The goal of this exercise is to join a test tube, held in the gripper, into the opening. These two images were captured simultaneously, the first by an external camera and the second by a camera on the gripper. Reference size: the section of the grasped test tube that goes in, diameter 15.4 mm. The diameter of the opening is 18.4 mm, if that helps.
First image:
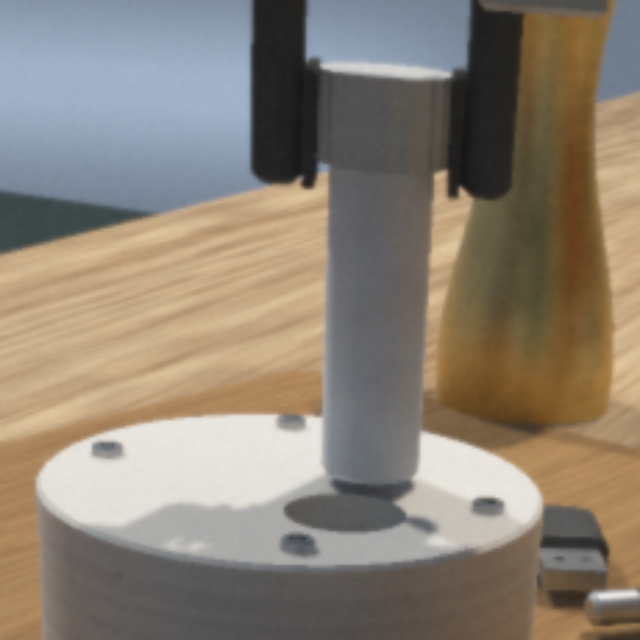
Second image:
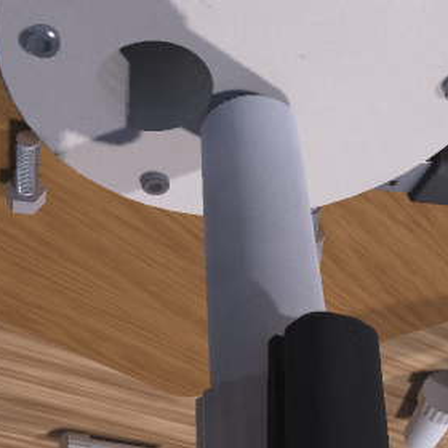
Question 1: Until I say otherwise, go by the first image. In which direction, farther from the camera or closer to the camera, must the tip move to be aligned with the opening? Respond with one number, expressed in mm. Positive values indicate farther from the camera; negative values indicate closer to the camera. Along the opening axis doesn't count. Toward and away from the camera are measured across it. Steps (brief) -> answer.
The first image: tip at (369, 471), opening at (345, 512)
The second image: tip at (248, 127), opening at (153, 89)
Let g be the gap along the axis, d the offset away from the first image's camera, and s the offset to the right in the first image
s ≈ 3.5 mm
In the first image it looks 6.5 mm out along the axis: 0.95 g + 0.31 d = 6.5
In the second image it looks 15.3 mm across the axis (right is positive): 0.98 d - 0.18 s = 15.3
Solving: g = 1.5 mm, d = 16.3 mm
Final answer: -16.3
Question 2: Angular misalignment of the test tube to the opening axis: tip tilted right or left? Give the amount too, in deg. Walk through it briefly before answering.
Tip at (369, 471)
50 mm back along its center line: (383, 135)
If it were straight, that would be at (383, 135)
The difference has a component of 0.0 px right
At about 6.95 px/mm, that's 0.0 / 6.95 = 0.0 mm
Its rear end leans asin(0.0 / 50) = 0° that way
Final answer: 0°
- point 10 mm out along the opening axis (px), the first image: (347, 447)
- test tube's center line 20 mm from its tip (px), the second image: (257, 229)
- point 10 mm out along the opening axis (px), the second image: (152, 137)
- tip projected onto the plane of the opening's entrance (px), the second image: (247, 120)
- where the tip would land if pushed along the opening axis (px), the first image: (369, 481)
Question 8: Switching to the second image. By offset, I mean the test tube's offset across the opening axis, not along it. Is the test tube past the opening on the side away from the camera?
Yes
